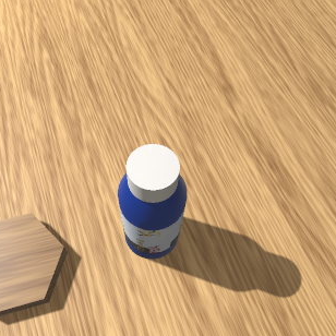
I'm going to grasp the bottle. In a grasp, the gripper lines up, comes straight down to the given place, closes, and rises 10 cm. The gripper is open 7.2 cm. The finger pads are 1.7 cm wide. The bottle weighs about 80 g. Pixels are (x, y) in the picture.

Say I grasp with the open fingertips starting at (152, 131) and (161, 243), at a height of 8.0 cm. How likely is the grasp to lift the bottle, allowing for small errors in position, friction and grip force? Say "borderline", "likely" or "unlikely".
likely
